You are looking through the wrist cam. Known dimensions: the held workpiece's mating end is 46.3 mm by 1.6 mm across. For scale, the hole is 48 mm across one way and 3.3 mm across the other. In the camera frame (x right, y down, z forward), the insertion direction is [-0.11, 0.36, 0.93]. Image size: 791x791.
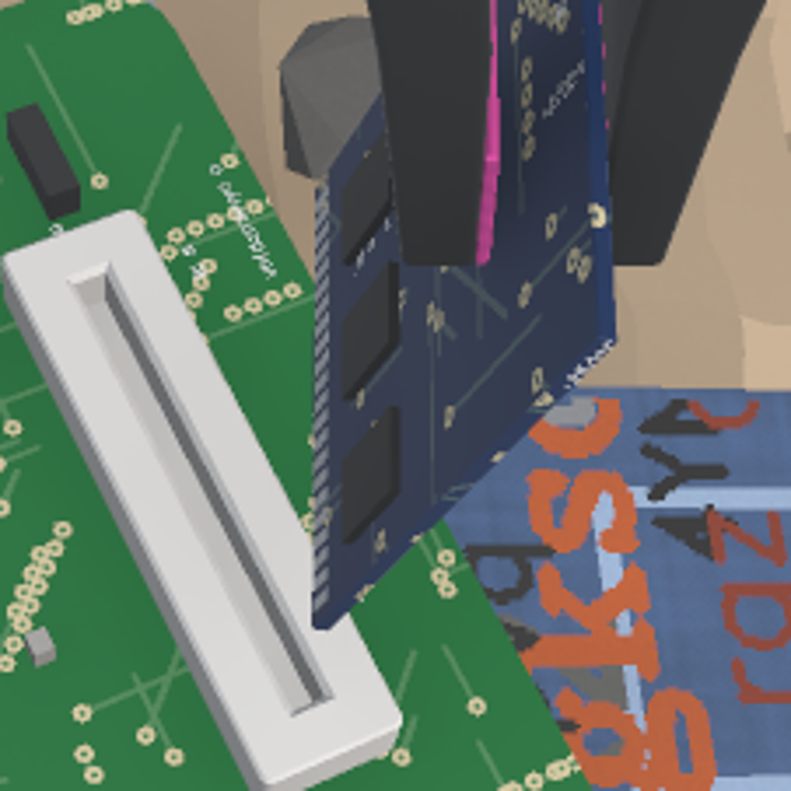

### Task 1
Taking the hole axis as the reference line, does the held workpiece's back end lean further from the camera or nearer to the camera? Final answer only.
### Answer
Further
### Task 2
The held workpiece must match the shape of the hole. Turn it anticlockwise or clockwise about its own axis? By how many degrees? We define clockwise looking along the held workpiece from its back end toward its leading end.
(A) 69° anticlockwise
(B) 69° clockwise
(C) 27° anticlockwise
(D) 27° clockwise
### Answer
C
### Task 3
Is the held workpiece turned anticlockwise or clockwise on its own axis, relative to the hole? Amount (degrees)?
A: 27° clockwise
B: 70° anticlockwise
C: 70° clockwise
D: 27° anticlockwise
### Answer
A
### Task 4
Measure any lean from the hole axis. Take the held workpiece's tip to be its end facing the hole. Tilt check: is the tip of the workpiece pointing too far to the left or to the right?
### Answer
left
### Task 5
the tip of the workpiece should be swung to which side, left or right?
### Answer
right
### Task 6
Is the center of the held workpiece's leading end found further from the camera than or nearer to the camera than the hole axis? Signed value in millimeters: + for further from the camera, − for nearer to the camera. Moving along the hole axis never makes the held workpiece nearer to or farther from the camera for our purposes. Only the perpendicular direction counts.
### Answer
8.6
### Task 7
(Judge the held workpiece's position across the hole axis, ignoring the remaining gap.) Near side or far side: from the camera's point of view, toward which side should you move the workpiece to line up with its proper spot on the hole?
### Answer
Near side
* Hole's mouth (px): (196, 481)
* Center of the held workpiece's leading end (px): (320, 402)
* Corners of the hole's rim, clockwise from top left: (74, 280), (105, 268), (325, 694), (293, 708)
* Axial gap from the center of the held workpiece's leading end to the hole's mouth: 2.9 mm
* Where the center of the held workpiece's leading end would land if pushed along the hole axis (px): (318, 416)
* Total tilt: 15°
